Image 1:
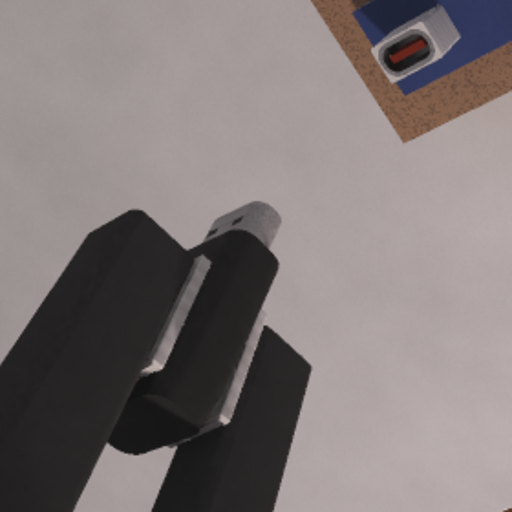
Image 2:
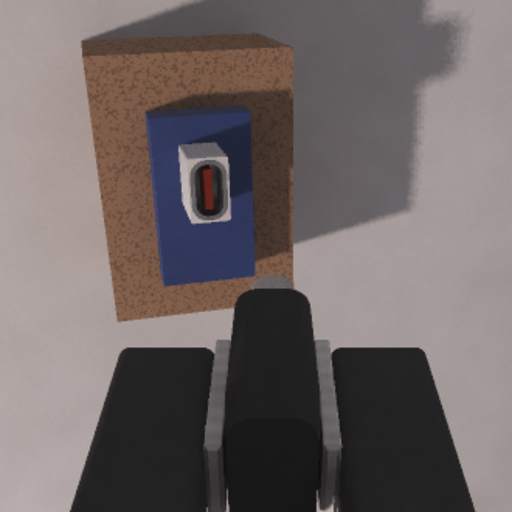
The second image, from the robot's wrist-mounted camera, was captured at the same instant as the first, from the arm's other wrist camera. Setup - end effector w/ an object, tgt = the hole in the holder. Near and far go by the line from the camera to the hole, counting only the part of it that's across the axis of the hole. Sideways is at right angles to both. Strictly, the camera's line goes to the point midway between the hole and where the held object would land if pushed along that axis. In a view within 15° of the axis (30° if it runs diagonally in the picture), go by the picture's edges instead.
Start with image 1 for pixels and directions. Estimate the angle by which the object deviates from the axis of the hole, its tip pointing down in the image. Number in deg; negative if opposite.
-12
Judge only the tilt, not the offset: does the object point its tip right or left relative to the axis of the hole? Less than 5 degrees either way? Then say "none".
Left
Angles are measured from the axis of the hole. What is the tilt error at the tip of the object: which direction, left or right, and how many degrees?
Left, 7°
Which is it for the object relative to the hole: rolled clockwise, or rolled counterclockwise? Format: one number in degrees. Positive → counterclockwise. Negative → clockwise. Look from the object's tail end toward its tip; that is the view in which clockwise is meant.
-1
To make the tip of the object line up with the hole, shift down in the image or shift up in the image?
Up
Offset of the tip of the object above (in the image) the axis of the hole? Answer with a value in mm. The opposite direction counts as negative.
-3.4
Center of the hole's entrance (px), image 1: [406, 53]
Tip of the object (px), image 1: [247, 222]
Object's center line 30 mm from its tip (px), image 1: [154, 402]
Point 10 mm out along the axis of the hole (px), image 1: [389, 69]
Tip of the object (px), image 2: [272, 313]
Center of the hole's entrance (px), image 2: [209, 190]
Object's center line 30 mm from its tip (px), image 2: [272, 458]
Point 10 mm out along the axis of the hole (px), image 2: [217, 204]
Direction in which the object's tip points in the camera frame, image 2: [0.00, -0.46, 0.89]
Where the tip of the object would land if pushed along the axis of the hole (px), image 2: [197, 179]
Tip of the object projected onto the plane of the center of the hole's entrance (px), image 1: [402, 67]
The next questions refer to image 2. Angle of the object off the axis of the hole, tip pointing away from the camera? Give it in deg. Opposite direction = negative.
6
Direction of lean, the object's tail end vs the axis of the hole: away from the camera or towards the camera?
Towards
